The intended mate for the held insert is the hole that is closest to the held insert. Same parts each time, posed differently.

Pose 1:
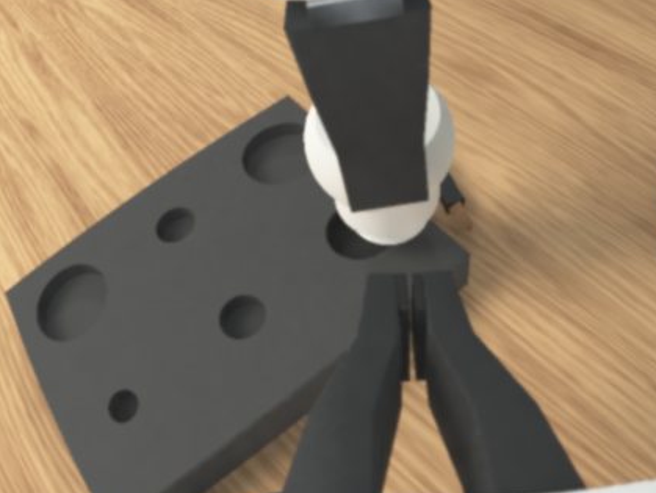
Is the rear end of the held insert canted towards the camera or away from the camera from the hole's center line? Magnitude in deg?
towards, 10°
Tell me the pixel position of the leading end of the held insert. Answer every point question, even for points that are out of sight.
x=390, y=215
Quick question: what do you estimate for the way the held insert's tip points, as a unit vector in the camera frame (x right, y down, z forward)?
[0.04, 0.39, 0.92]

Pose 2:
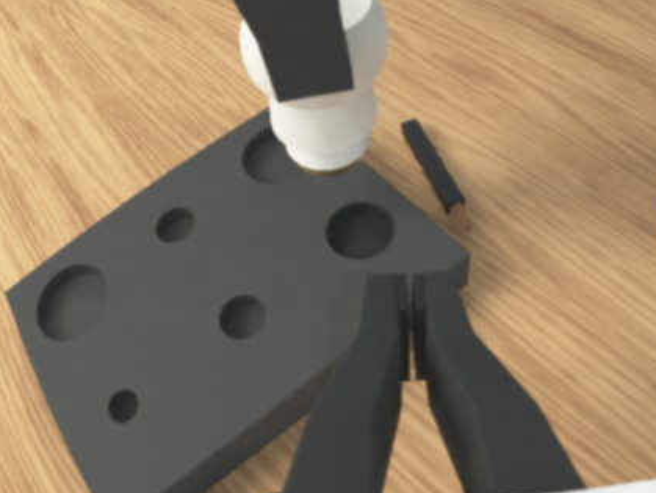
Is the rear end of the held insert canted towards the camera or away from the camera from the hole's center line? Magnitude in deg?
towards, 3°
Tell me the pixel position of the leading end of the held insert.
x=329, y=150
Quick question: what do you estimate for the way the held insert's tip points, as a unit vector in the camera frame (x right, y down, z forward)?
[0.00, 0.52, 0.85]

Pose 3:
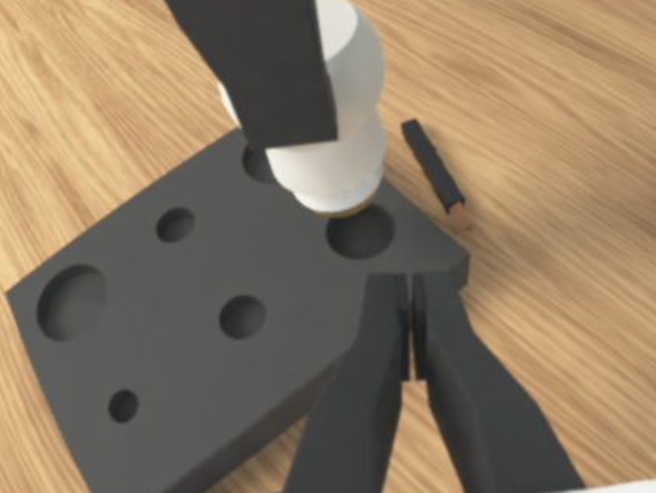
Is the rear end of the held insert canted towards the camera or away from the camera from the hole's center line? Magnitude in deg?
towards, 1°
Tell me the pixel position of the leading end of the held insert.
x=341, y=187
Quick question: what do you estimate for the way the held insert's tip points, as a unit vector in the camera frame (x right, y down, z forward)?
[0.13, 0.52, 0.84]

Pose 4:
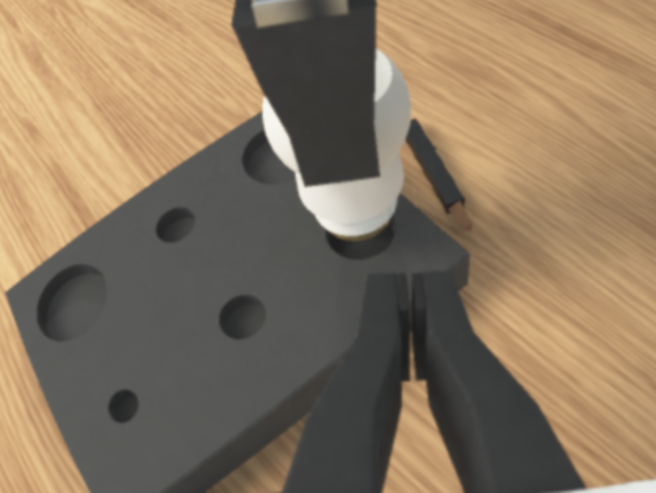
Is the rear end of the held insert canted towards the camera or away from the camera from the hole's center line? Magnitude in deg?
0°
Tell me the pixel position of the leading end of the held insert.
x=357, y=213
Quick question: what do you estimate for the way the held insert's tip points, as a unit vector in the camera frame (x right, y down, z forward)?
[0.06, 0.55, 0.83]

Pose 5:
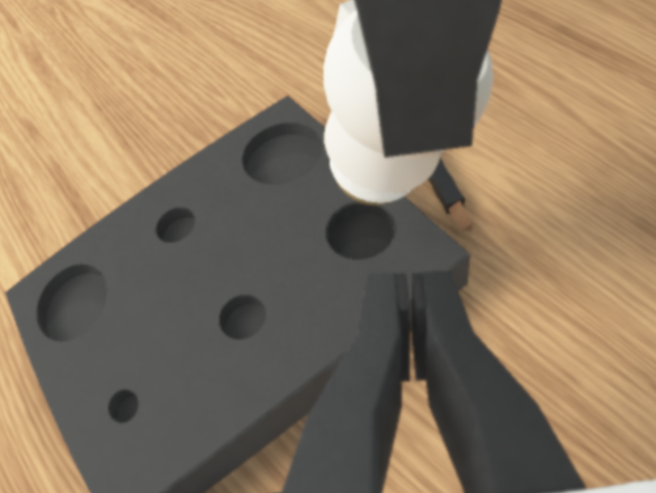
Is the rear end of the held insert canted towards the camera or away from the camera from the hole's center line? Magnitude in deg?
towards, 13°
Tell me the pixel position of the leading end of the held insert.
x=371, y=172
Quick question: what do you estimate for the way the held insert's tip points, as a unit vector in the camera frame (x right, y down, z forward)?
[-0.22, 0.39, 0.89]

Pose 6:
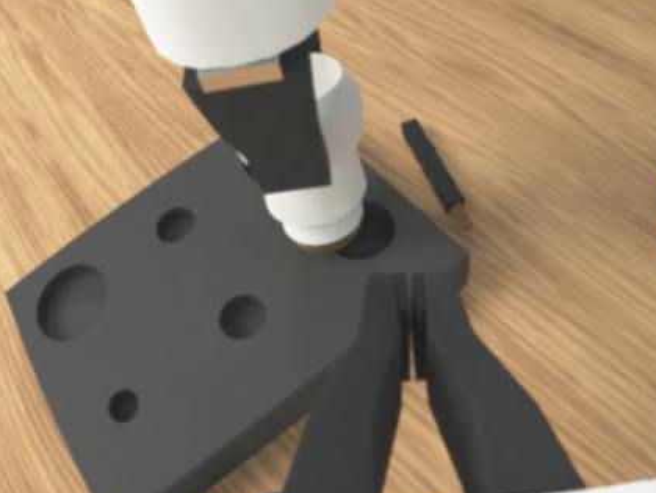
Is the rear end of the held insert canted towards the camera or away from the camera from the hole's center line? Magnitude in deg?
away, 10°
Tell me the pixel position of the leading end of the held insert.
x=326, y=229
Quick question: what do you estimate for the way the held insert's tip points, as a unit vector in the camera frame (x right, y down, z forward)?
[0.11, 0.68, 0.72]
